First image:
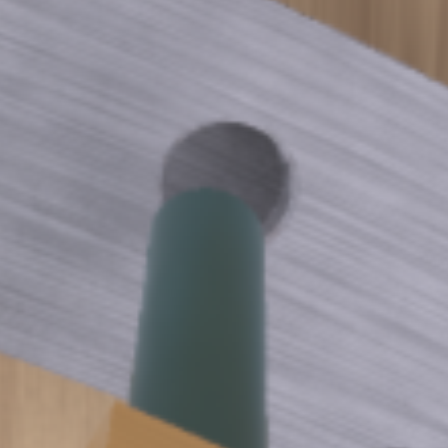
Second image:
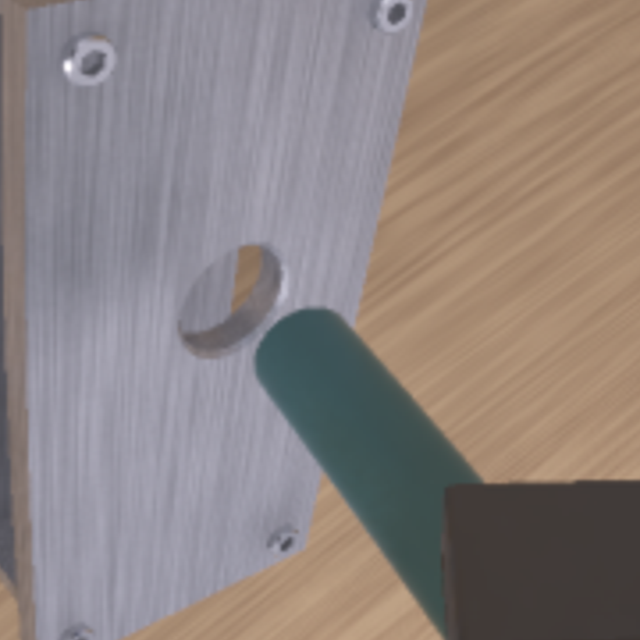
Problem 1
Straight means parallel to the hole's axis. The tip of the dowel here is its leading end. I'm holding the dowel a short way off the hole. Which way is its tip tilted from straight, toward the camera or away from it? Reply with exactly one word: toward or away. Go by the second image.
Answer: away

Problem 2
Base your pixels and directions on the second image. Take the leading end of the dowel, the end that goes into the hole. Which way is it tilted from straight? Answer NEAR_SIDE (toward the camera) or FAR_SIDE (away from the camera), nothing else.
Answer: FAR_SIDE

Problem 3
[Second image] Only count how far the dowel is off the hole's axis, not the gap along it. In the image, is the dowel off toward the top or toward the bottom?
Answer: Top

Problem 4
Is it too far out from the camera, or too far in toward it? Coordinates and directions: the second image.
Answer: Too far in toward the camera, 5 mm.

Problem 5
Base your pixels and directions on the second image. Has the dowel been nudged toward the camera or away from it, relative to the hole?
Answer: Toward it
